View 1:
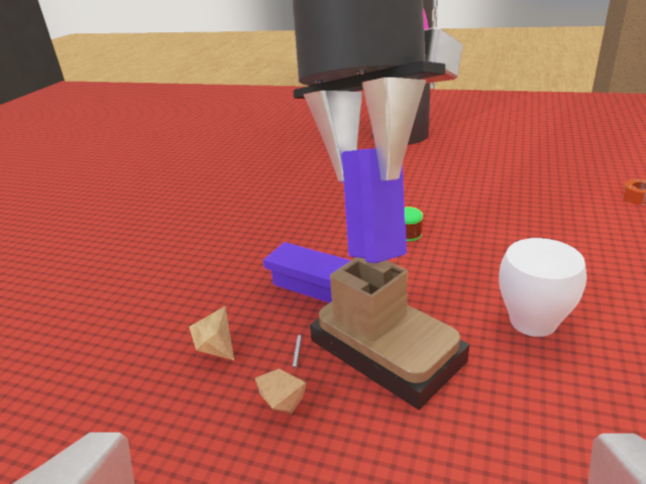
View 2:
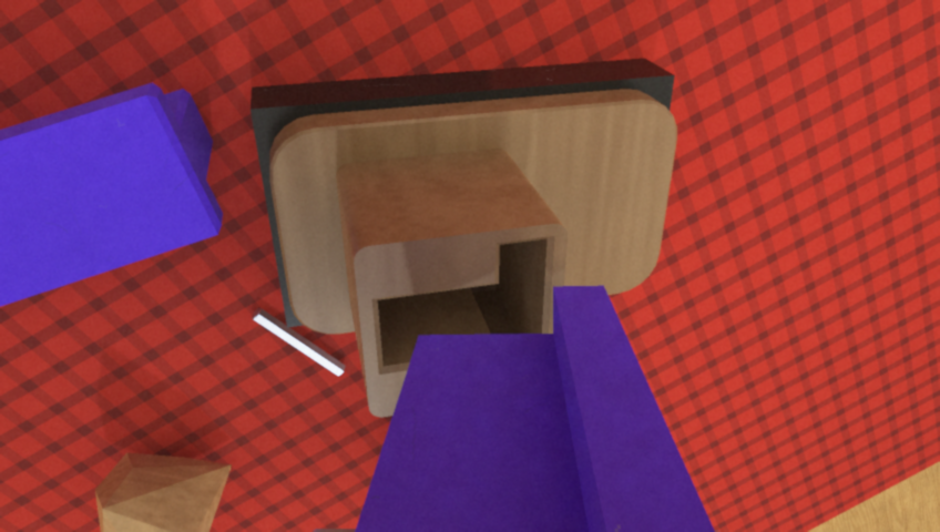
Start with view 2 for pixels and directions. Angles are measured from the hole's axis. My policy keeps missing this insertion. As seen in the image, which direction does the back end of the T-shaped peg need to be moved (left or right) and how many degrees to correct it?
Right, 10 degrees
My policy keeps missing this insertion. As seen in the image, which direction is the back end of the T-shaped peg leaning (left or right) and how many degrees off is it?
Left, 10 degrees
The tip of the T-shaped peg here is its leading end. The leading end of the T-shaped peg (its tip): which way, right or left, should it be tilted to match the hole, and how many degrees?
Left, 10°
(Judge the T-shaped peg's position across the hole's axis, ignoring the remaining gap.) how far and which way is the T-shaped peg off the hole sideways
4 mm right
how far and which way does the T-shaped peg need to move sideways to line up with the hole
4 mm left
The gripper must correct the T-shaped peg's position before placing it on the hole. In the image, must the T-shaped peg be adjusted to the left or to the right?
To the left
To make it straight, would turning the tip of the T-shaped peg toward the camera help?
Yes
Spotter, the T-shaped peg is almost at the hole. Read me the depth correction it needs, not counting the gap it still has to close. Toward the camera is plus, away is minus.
+1 mm
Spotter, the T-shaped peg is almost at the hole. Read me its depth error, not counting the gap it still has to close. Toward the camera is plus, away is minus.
-1 mm
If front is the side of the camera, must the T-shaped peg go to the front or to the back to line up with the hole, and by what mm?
To the front, 1 mm.
